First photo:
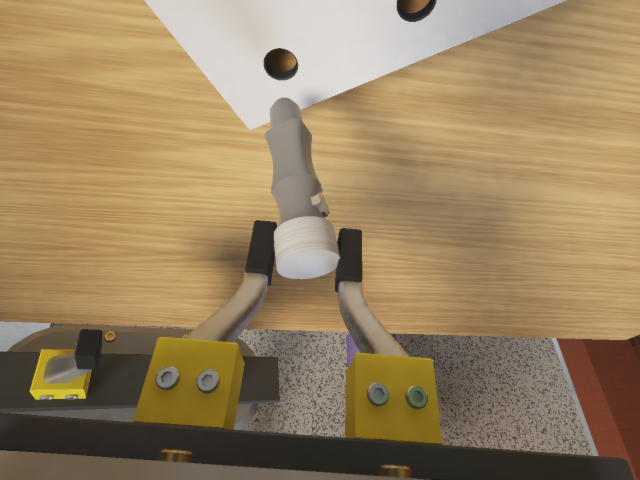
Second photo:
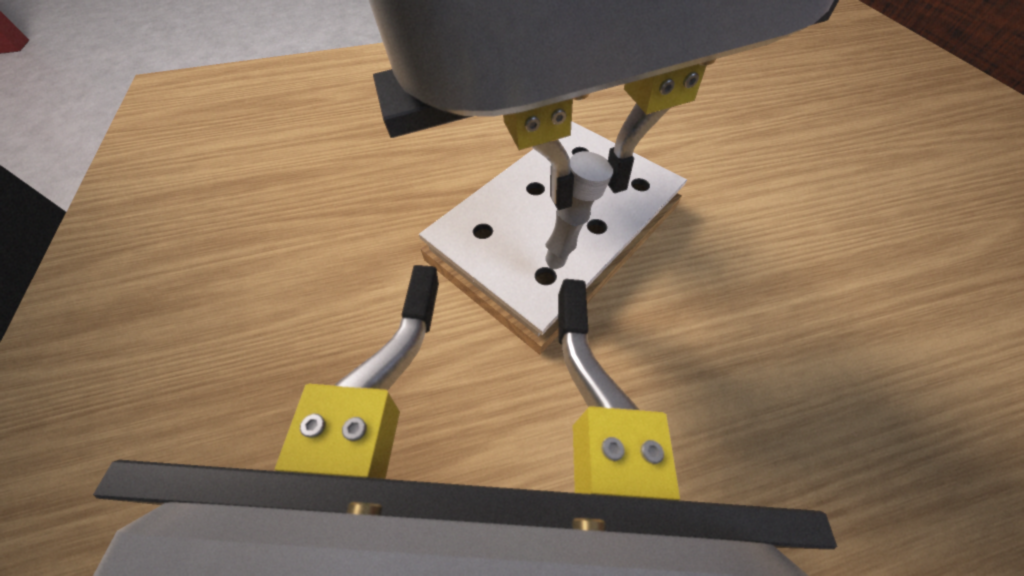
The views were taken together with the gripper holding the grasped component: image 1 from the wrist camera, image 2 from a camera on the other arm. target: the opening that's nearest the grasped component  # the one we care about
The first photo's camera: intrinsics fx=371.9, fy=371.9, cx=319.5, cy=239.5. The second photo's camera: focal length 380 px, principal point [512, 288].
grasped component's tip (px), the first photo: [283, 106]
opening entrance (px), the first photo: [280, 65]
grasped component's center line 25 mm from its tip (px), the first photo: [292, 160]
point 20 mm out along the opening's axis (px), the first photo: [278, 101]
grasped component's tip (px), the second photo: [554, 263]
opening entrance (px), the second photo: [545, 276]
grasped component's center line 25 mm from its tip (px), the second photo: [566, 230]
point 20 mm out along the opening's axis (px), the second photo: [548, 253]
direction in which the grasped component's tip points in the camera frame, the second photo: [-0.14, 0.55, 0.83]
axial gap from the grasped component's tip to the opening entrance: 16.8 mm
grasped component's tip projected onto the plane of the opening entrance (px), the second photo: [551, 281]
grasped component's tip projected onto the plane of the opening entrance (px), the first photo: [285, 76]
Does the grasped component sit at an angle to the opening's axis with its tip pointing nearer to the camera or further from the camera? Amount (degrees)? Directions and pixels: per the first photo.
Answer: nearer, 1°
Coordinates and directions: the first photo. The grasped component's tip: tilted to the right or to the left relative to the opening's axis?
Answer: left
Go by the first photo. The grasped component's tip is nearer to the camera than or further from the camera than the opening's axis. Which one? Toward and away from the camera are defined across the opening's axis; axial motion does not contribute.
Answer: further
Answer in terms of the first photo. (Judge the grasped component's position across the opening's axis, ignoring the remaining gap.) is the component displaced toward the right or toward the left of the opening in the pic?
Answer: toward the right
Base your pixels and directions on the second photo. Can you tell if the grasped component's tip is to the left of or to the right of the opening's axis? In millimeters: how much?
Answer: right, 3.6 mm
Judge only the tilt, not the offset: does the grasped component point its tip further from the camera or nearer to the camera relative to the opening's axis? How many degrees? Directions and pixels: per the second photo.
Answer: nearer, 2°
